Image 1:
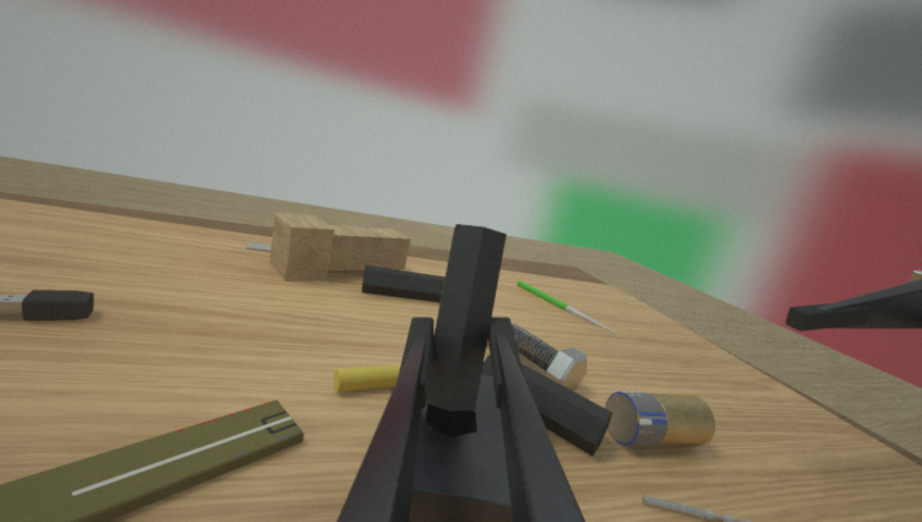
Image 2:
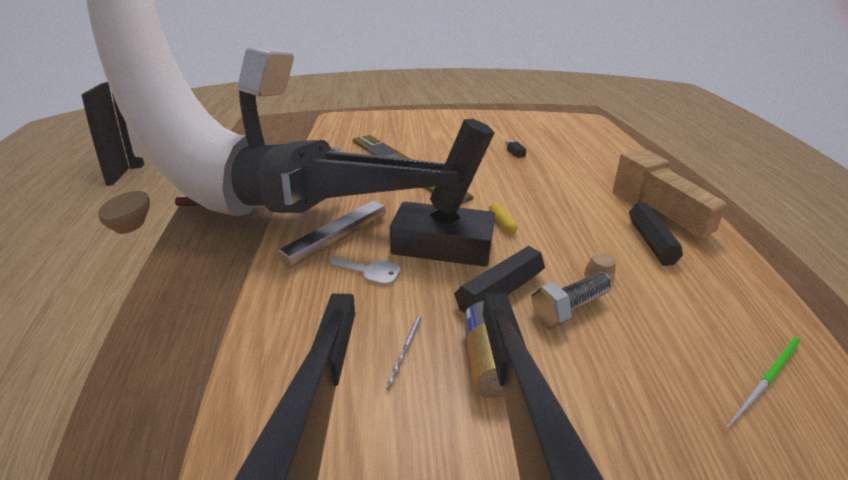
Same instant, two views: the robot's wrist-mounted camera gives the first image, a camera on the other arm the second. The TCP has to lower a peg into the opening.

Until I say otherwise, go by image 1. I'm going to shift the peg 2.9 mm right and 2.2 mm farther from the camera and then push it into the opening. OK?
Not yet. Swing the peg's top 4.1° right and 19.0° closer to the camera, pivoting on its tip. Then make that move, and push it straight in.
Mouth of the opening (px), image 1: (451, 417)
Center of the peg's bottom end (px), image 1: (448, 401)
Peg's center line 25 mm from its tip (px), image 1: (459, 337)
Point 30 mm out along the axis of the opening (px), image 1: (469, 350)
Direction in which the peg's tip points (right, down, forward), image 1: [-0.18, 0.98, -0.08]
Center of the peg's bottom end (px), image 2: (443, 204)
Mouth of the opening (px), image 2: (445, 216)
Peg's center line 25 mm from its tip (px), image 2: (456, 177)
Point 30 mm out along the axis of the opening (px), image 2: (446, 180)
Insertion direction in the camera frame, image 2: [-0.01, 0.84, 0.54]
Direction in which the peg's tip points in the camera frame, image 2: [-0.33, 0.77, 0.55]
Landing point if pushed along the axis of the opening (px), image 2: (443, 213)
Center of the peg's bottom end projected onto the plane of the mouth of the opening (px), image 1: (443, 418)
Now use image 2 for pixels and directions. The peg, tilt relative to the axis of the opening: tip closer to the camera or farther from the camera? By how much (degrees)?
1.4° farther
